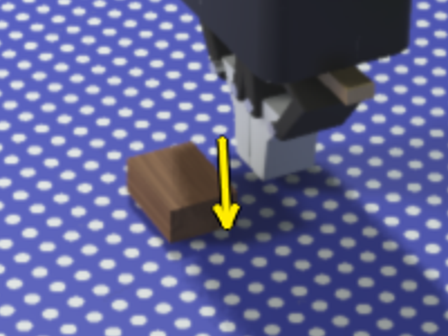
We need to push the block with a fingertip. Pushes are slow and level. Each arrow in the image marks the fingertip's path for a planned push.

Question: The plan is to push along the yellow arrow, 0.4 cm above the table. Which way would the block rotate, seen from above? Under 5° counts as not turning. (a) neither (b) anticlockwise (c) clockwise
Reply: c
